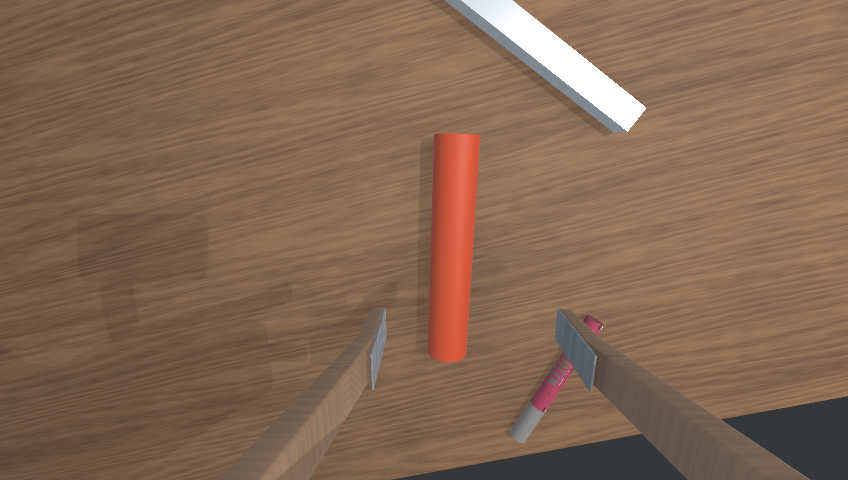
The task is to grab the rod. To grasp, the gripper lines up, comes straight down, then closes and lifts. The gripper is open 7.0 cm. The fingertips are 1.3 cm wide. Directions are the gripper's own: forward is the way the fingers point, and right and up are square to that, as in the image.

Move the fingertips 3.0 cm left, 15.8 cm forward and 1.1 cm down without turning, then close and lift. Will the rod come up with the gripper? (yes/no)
no
